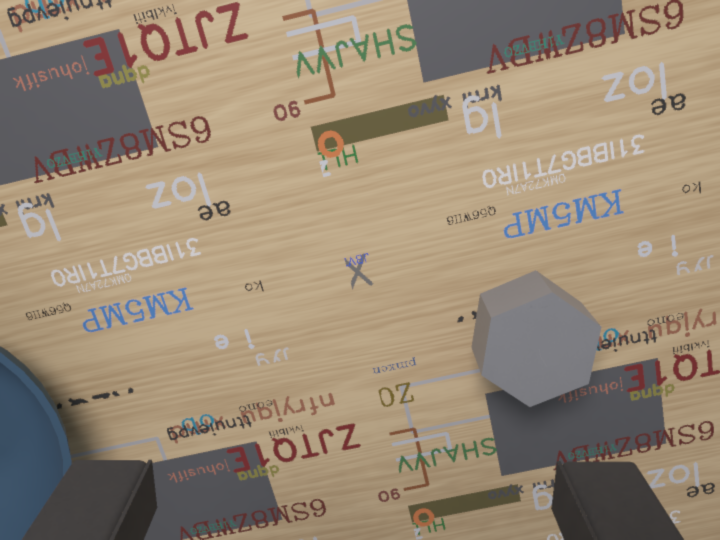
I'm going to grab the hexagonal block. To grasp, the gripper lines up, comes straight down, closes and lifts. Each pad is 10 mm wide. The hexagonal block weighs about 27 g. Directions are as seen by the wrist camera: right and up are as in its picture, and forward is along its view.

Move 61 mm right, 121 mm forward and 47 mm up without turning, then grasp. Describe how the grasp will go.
The fingers miss it, and close on air.
